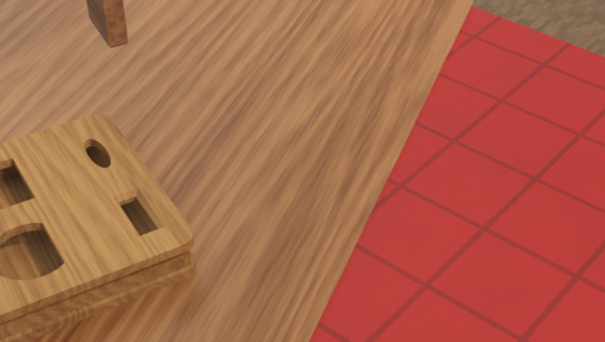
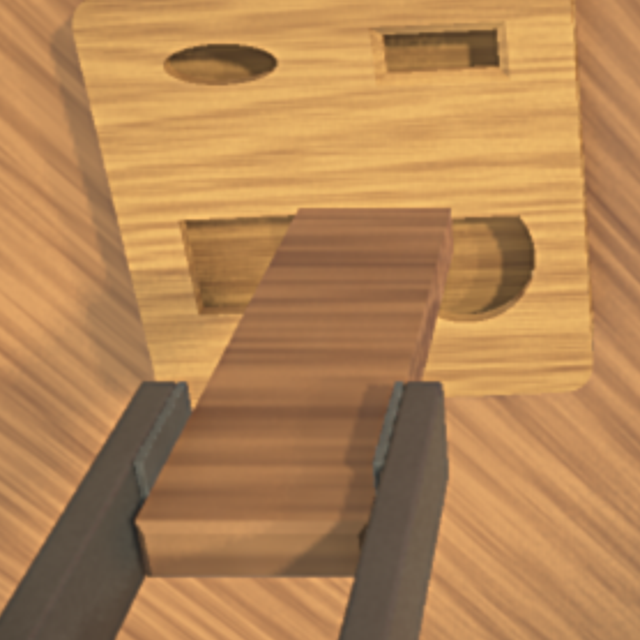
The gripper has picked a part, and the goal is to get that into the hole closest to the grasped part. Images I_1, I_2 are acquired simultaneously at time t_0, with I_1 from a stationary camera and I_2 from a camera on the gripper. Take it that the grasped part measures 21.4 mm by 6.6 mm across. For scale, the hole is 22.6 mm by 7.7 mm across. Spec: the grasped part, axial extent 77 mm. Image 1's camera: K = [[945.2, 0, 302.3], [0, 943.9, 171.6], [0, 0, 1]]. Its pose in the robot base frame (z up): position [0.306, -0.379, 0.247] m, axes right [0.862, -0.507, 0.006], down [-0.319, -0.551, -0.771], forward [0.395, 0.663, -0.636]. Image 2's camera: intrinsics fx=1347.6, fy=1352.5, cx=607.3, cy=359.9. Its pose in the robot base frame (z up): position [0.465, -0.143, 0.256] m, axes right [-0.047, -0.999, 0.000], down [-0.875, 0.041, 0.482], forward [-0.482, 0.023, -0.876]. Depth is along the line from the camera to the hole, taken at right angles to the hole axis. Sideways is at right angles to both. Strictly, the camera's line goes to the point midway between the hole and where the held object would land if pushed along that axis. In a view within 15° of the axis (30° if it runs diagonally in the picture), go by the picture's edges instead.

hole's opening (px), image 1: [137, 211]
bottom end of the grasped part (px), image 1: [108, 32]
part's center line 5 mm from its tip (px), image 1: [106, 19]
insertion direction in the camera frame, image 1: [-0.01, 0.77, 0.64]
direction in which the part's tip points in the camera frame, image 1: [-0.01, 0.77, 0.64]
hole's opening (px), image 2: [440, 54]
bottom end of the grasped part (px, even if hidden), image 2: [377, 226]
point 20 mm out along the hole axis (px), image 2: [428, 85]
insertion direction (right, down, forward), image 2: [0.00, -0.48, 0.88]
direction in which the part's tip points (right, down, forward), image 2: [0.00, -0.48, 0.88]
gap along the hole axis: 0.083 m
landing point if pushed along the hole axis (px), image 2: [440, 59]
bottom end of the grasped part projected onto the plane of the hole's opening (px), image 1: [134, 212]

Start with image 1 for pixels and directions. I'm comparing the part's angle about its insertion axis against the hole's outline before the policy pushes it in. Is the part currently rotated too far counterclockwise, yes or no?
No.

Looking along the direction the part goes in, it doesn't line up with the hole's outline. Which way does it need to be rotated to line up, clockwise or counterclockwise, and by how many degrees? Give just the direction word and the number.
counterclockwise 3

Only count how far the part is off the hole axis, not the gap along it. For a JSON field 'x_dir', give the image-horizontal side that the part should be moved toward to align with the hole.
right

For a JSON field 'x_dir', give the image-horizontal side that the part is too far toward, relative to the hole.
left

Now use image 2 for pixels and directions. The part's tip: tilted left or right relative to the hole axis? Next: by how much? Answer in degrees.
0 degrees
